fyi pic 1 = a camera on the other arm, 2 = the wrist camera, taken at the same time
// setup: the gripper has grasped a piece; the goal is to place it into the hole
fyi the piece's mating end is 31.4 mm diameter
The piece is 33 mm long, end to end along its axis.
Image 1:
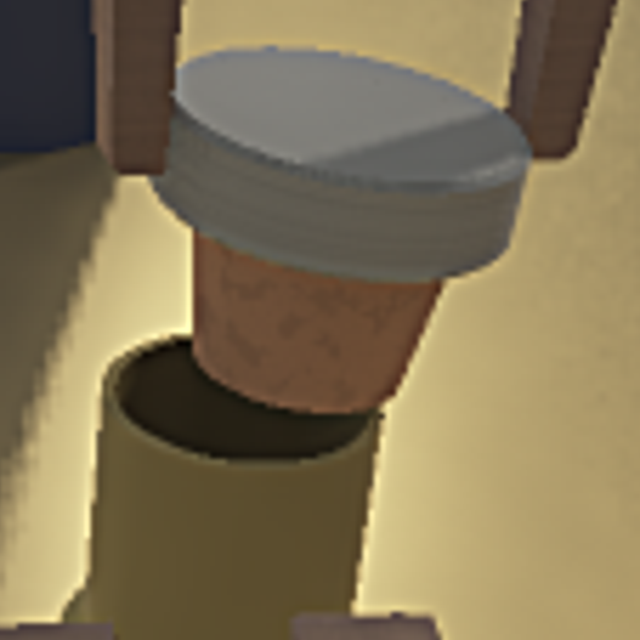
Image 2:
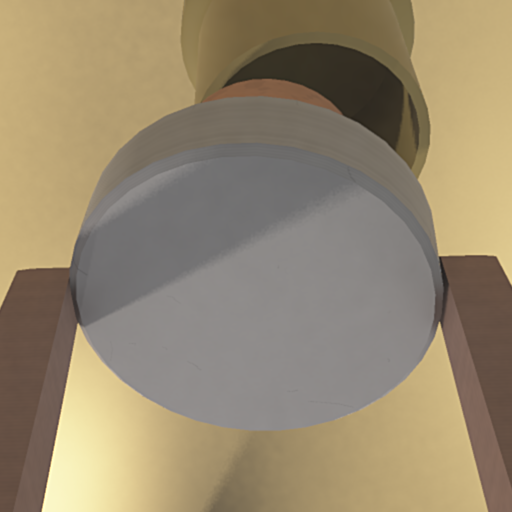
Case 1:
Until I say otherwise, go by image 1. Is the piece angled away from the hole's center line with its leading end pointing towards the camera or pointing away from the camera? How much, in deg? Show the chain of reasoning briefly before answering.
If it were straight, the piece would be seen about 63° from end-on
It's seen about 65° from end-on
Its tail end leans 65 - 63 = 2° away from the camera, so its leading end points towards the camera
Answer: 2° towards

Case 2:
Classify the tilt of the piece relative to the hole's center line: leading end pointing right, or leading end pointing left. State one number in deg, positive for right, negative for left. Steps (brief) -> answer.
Leading end at x=297, y=363
30 mm back along its center line: x=344, y=133
If it were straight, that would be at x=326, y=134
The difference has a component of 17.1 px right
At about 8.58 px/mm, that's 17.1 / 8.58 = 2.0 mm
Its tail end leans asin(2.0 / 30) = 4° that way, so its leading end points left
Answer: -4

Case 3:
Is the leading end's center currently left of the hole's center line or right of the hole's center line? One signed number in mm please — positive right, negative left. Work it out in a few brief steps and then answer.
Leading end at x=297, y=363, hole at x=242, y=397
Gap along the axis ≈ 4.4 mm
Pushed straight in, it lands at x=292, y=394
Its miss has a component of 49.6 px right
Scale that way ≈ 8.06 px/mm
Offset = 49.6 / 8.06 = 6.2 mm
Answer: +6.2

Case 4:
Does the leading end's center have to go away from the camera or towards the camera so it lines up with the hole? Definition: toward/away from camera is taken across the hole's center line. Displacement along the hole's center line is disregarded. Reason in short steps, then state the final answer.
Image 1: leading end at x=297, y=363, hole at x=242, y=397
Image 2: leading end at x=267, y=161, hole at x=310, y=144
Let g be the gap along the axis, d the offset away from image 1's camera, and s the offset to the right in image 1
s ≈ 6.2 mm
In image 1 it looks 4.9 mm out along the axis: 0.88 g + 0.48 d - 0.01 s = 4.9
In image 2 it looks 1.5 mm out along the axis: 0.5 g + 0.77 d - 0.4 s = 1.5
Solving: g = 4.4 mm, d = 2.3 mm
Answer: towards
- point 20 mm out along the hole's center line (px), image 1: x=259, y=249
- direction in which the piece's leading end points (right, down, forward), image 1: [-0.15, 0.84, 0.53]
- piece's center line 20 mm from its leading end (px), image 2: x=259, y=244
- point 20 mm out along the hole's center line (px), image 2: x=320, y=220
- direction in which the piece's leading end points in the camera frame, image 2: [0.08, -0.62, 0.78]
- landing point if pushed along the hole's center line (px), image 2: x=266, y=145

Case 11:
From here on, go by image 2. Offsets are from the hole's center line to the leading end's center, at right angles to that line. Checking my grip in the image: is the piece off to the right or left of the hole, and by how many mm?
Left, 6.5 mm

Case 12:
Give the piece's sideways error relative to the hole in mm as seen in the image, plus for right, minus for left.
-6.5 mm
